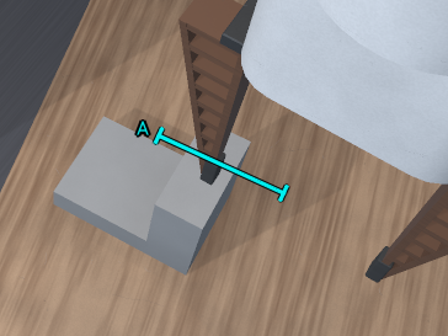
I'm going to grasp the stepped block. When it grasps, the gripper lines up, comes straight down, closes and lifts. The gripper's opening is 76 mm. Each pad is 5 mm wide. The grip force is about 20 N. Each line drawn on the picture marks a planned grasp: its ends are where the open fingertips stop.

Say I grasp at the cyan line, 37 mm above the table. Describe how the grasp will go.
It's held firmly, and lifts cleanly.
